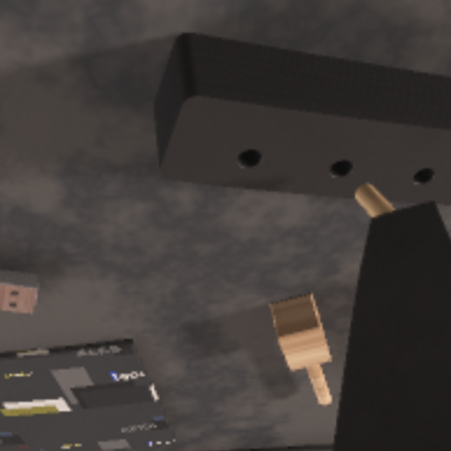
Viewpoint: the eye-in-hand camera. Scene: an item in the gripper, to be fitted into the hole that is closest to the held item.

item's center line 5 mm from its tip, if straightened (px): [371, 212]
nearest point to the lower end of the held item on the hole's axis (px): [351, 197]
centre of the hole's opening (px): [341, 169]
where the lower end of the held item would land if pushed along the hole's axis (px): [354, 164]
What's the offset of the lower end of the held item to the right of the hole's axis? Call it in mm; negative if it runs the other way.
2.7
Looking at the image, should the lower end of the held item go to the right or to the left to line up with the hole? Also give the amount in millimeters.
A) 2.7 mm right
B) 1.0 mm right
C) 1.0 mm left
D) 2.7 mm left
D
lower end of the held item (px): [364, 192]
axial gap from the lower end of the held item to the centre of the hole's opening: 7.6 mm
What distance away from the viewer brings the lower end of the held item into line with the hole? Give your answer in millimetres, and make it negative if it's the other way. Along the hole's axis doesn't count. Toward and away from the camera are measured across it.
0.1
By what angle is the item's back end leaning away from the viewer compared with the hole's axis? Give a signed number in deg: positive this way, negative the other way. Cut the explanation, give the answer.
-13
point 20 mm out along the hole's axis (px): [368, 248]
